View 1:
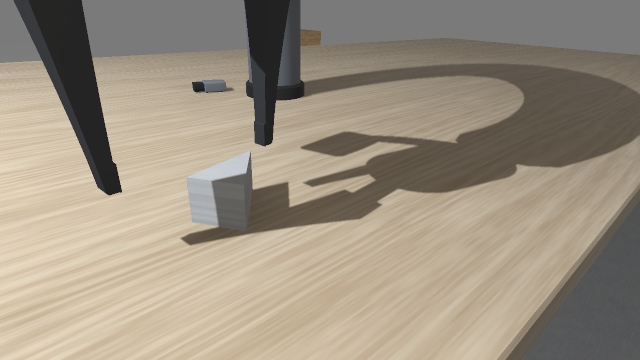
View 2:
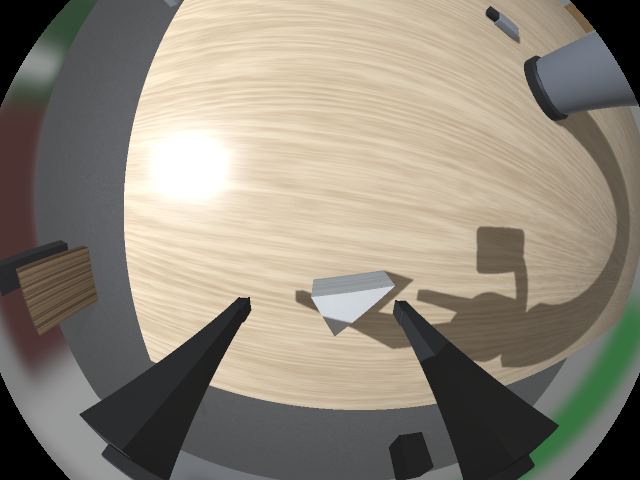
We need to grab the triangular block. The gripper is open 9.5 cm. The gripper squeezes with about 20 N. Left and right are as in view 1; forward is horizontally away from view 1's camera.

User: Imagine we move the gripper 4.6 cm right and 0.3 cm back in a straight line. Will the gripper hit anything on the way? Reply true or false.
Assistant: false
